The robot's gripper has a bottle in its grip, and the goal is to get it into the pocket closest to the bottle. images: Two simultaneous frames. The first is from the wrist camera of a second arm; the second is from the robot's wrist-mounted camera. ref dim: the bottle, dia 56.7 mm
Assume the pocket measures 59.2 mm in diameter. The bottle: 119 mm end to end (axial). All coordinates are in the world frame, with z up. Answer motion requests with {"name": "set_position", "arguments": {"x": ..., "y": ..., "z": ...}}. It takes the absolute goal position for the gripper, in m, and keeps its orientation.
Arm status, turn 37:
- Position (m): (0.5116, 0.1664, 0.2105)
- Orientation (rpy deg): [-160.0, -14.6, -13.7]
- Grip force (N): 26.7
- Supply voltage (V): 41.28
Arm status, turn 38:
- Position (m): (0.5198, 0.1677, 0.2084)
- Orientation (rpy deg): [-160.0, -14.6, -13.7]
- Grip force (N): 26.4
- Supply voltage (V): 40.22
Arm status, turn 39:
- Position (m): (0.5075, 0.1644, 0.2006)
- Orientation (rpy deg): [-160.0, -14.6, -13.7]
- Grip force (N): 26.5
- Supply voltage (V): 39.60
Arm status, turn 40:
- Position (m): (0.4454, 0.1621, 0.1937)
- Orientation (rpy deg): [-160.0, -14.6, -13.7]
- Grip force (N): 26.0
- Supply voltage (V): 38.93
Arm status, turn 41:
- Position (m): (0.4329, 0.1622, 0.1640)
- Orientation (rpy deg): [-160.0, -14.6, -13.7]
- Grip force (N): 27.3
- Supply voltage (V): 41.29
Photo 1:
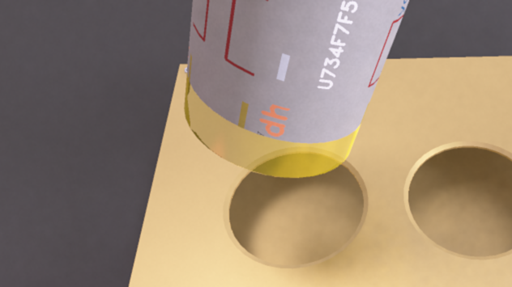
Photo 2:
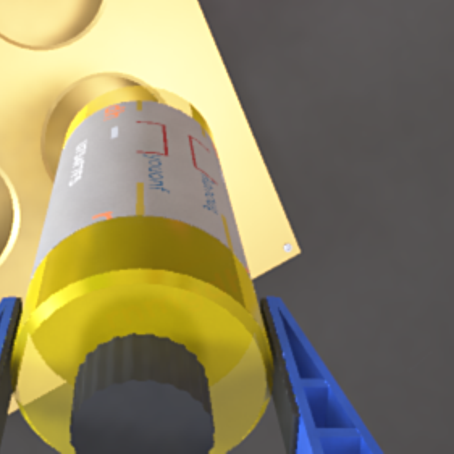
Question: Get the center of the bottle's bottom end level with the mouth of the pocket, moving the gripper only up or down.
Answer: {"name": "set_position", "arguments": {"x": 0.4329, "y": 0.1622, "z": 0.1132}}

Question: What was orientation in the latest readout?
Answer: [-160.0, -14.6, -13.7]

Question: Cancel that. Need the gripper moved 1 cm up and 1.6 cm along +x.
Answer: {"name": "set_position", "arguments": {"x": 0.4489, "y": 0.1622, "z": 0.1740}}

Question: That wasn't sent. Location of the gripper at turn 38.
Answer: (0.5198, 0.1677, 0.2084)
